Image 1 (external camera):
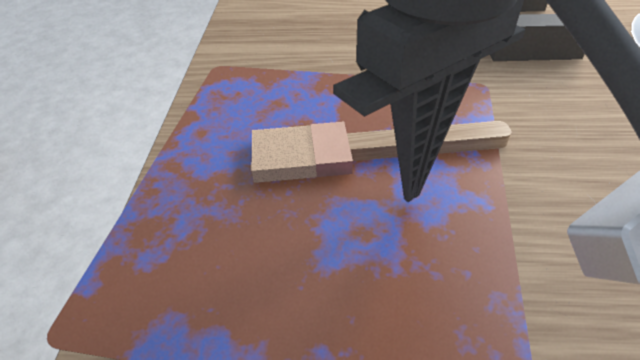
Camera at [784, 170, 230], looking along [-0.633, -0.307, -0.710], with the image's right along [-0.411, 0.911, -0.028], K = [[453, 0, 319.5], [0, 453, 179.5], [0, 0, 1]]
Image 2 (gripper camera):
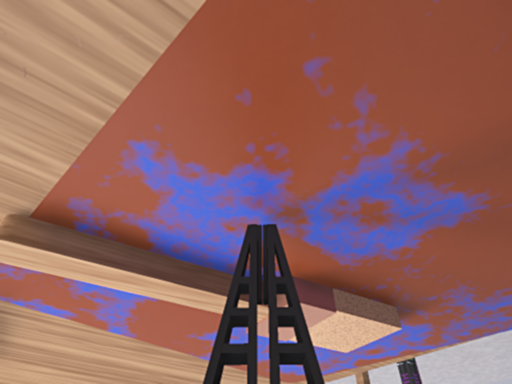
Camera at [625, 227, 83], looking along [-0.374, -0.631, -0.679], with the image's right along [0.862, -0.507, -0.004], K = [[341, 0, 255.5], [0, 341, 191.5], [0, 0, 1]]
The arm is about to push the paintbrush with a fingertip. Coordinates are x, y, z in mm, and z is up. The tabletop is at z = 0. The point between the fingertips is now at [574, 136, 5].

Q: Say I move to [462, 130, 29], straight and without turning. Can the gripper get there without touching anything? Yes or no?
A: Yes

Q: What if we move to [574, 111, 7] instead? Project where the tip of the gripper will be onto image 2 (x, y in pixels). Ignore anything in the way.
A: [291, 261]

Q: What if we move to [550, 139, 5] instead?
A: [206, 242]
